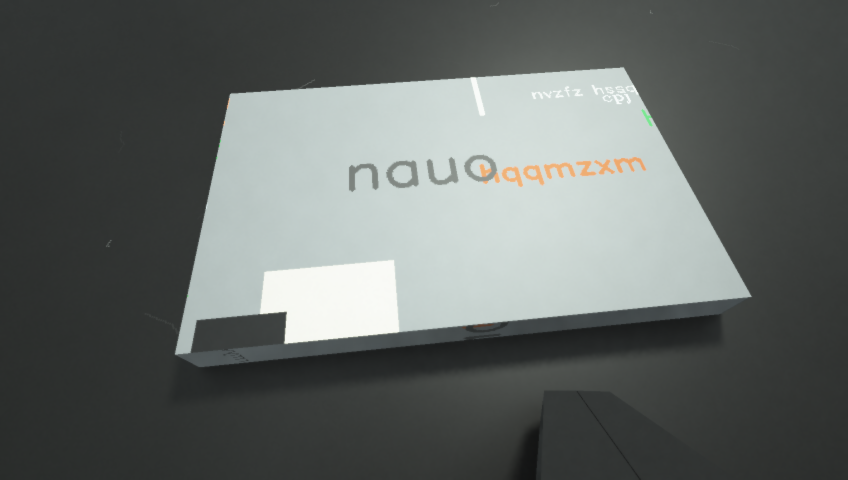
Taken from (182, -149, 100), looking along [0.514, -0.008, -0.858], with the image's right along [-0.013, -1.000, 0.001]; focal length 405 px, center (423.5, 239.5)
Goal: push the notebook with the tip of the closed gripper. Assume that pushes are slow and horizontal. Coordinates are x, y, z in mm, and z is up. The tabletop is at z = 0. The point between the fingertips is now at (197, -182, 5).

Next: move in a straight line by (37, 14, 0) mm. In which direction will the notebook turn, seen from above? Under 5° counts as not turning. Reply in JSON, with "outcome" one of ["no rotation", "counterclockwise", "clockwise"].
{"outcome": "no rotation"}
